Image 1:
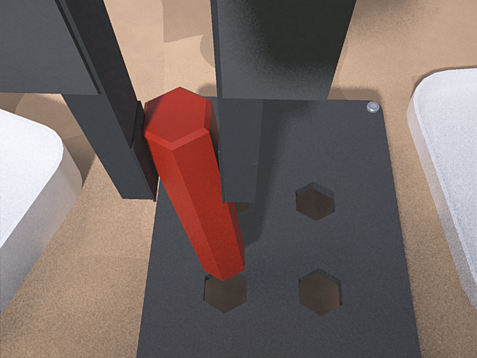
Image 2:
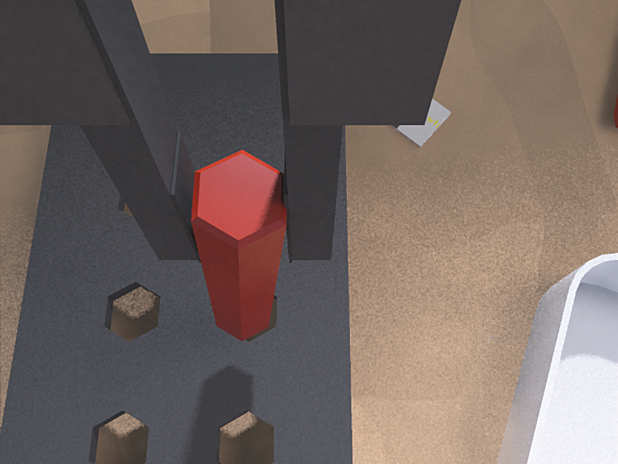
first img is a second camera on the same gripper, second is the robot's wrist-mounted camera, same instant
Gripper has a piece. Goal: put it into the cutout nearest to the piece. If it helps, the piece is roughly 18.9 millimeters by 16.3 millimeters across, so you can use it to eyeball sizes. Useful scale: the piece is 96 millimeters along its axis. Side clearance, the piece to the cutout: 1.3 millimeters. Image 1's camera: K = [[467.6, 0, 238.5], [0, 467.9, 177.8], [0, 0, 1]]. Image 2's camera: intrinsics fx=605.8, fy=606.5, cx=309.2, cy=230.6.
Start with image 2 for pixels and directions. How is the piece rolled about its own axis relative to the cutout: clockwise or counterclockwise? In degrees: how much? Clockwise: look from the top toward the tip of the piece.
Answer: 0°
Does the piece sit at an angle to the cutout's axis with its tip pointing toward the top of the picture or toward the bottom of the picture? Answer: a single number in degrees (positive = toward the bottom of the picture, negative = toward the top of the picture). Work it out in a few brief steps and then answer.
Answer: Tip at (243, 312)
50 mm back along its center line: (242, 269)
If it were straight, that would be at (221, 268)
The difference has a component of 1.0 px toward the bottom of the picture
At about 3.95 px/mm, that's 1.0 / 3.95 = 0.3 mm
Its top leans asin(0.3 / 50) = 0° that way
Answer: 0
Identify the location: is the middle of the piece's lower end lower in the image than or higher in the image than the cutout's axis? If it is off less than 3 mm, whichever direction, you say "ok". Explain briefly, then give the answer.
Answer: Tip at (243, 312), cutout at (250, 311)
Gap along the axis ≈ 22.0 mm
Pushed straight in, it lands at (249, 326)
Its miss has a component of 14.8 px toward the bottom of the picture
Scale that way ≈ 2.77 px/mm
Offset = 14.8 / 2.77 = 5.3 mm
Answer: Lower
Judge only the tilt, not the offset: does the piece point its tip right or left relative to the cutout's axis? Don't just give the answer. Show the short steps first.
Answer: Tip at (243, 312)
50 mm back along its center line: (242, 269)
If it were straight, that would be at (221, 268)
The difference has a component of 20.0 px right
At about 4.1 px/mm, that's 20.0 / 4.1 = 4.9 mm
Its top leans asin(4.9 / 50) = 6° that way, so its tip points left
Answer: Left
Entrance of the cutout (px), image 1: (225, 288)
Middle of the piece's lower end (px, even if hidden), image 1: (224, 259)
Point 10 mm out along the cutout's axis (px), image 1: (224, 281)
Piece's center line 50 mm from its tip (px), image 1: (205, 204)
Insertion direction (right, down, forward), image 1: [0.00, 0.50, 0.87]
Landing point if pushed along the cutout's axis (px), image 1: (225, 276)
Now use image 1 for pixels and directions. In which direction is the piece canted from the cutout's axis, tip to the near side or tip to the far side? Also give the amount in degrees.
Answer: Near side, 1°
